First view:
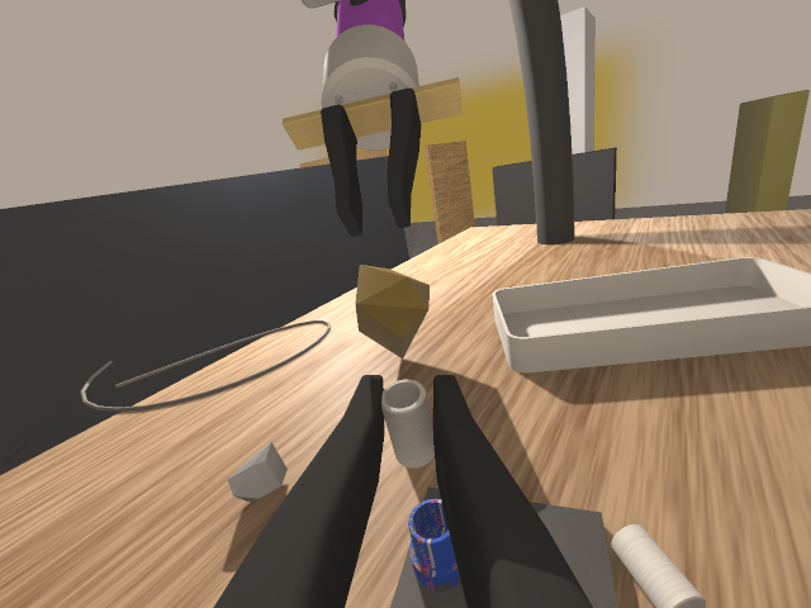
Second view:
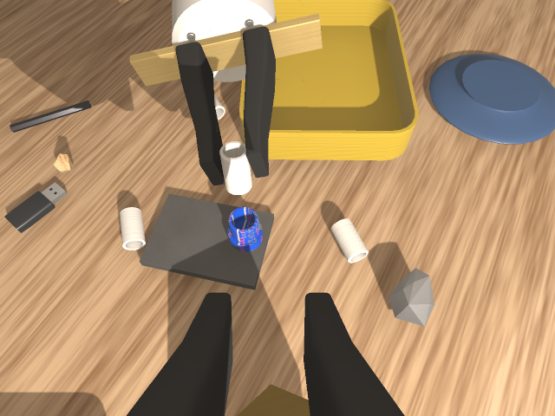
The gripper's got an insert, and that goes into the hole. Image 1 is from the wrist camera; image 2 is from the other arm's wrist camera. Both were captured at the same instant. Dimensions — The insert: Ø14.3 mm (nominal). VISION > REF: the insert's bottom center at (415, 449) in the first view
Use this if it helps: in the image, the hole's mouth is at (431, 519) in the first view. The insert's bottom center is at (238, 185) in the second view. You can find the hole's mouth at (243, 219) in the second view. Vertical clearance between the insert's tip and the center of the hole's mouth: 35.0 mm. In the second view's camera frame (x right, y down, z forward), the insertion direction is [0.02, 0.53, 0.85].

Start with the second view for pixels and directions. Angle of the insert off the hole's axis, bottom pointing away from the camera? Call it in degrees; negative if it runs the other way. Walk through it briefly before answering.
If it were straight, the insert would be seen about 35° from end-on
It's seen about 44° from end-on
Its rear end leans 44 - 35 = 9° away from the camera, so its bottom points toward the camera
So: -9
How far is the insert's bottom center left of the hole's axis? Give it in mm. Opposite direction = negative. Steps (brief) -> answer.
Bottom at (238, 185), hole at (243, 219)
Gap along the axis ≈ 35.0 mm
Pushed straight in, it lands at (243, 218)
Its miss has a component of 0.6 px right
Scale that way ≈ 1.65 px/mm
Offset = 0.6 / 1.65 = 0.4 mm
So: -0.4
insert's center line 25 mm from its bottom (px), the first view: (402, 395)
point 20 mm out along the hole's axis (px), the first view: (423, 480)
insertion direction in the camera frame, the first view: [0.17, 0.92, 0.35]
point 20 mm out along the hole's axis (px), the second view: (240, 201)
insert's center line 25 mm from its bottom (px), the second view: (233, 150)
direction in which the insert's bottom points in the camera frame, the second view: [0.04, 0.65, 0.76]
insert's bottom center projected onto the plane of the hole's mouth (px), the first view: (431, 521)
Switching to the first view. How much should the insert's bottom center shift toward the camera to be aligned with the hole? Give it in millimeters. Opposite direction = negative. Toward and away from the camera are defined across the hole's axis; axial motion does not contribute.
-0.7
